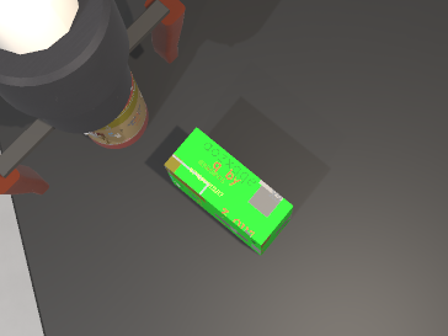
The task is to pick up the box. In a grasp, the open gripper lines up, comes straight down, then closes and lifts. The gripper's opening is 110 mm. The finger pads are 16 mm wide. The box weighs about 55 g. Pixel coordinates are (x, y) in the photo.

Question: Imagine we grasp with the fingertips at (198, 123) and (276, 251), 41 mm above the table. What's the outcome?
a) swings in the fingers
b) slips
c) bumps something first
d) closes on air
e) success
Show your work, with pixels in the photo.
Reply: Way in: clear.
The fingers overlap it by 31 mm from their tips.
Width at the pads: 92 mm
Once gripped, the pads press on it about 10° from head-on.
Weight: about 55 g
Center of mass: (230, 194), 8 mm horizontally from the middle of where it's gripped
The pads can hold that.
Answer: e
